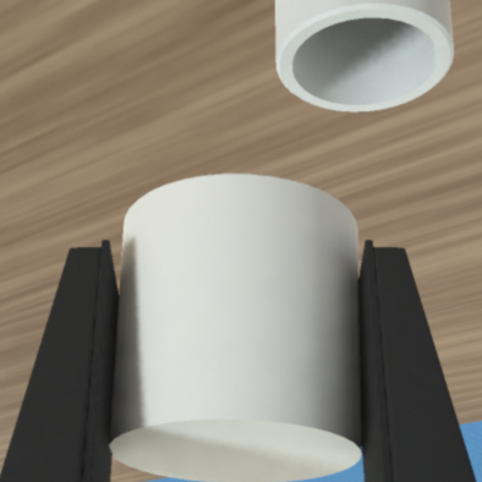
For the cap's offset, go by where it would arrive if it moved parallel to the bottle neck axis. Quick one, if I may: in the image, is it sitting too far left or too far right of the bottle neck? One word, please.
left
